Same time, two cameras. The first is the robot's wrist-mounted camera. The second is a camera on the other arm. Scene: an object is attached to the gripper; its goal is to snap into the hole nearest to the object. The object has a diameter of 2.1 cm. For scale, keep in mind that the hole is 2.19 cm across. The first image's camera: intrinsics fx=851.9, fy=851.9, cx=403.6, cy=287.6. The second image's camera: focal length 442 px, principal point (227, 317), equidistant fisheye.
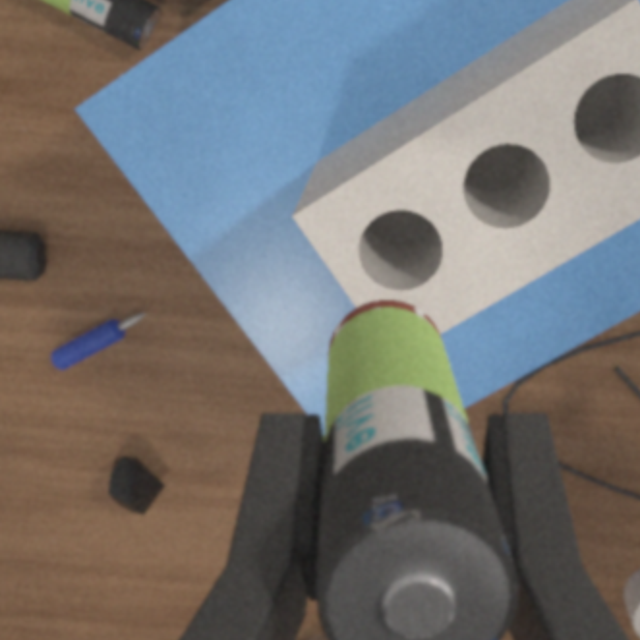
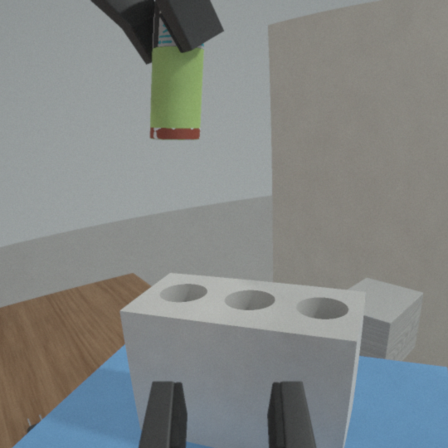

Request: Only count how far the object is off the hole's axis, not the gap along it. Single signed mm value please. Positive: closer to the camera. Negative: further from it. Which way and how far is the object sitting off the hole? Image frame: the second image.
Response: -3
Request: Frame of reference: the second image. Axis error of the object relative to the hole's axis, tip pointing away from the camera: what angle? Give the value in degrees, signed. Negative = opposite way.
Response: +2
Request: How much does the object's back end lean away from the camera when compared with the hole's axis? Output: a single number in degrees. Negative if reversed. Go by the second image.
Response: -2
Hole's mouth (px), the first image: (400, 250)
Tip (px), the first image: (386, 353)
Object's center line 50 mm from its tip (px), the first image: (405, 499)
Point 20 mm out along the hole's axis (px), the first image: (400, 277)
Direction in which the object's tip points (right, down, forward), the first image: [-0.07, -0.29, 0.95]
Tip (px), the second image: (174, 138)
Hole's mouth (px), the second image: (183, 292)
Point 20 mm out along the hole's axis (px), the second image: (180, 250)
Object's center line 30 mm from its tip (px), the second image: (177, 69)
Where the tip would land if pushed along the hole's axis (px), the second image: (185, 289)
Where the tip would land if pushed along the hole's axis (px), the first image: (391, 241)
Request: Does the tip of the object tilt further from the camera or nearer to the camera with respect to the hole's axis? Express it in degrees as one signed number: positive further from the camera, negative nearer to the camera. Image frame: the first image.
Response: +4
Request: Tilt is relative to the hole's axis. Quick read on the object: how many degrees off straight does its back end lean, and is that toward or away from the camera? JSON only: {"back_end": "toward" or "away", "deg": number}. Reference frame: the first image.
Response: {"back_end": "toward", "deg": 4}
